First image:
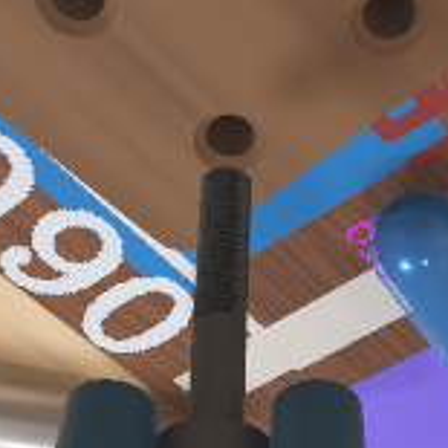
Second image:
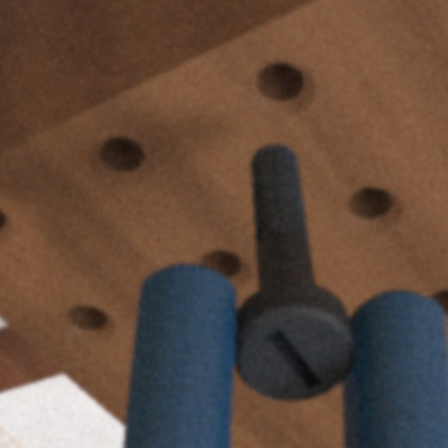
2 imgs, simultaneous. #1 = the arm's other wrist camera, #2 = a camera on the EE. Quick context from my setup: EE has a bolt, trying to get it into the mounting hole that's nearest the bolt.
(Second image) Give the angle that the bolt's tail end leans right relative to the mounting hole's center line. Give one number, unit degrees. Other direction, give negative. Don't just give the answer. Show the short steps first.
Tip at (274, 163)
30 mm back along its center line: (289, 308)
If it were straight, that would be at (274, 357)
The difference has a component of 15.2 px right
At about 9.94 px/mm, that's 15.2 / 9.94 = 1.5 mm
Its tail end leans asin(1.5 / 30) = 3° that way, so its tip points left
Answer: 3
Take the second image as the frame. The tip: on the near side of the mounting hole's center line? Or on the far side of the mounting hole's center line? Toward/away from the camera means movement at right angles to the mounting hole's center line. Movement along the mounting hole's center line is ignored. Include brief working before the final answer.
The second image: tip at (274, 163), mounting hole at (280, 89)
The first image: tip at (226, 181), mounting hole at (229, 142)
Let g be the gap along the axis, d the offset away from the second image's camera, and s the offset to the right in the second image
s ≈ -0.6 mm
In the second image it looks 9.1 mm out along the axis: 0.62 g + 0.79 d = 9.1
In the first image it looks 4.5 mm out along the axis: 0.57 g - 0.79 d + 0.22 s = 4.5
Solving: g = 11.5 mm, d = 2.5 mm
Answer: far side
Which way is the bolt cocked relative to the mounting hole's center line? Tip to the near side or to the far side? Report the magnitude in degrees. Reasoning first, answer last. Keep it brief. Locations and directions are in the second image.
Tip at (274, 163)
30 mm back along its center line: (289, 308)
If it were straight, that would be at (274, 357)
The difference has a component of 43.1 px to the near side
At about 6.28 px/mm, that's 43.1 / 6.28 = 6.9 mm
Its tail end leans asin(6.9 / 30) = 13° that way, so its tip points to the far side
Answer: far side, 13 degrees
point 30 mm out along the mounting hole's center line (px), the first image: (219, 308)
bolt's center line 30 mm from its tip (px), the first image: (215, 412)
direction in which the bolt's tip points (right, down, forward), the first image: [0.01, -0.88, 0.48]
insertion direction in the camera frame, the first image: [0.00, -0.74, 0.68]
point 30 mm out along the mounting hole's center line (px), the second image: (279, 260)
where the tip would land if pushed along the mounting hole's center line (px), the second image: (275, 104)
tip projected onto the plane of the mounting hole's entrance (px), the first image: (230, 125)
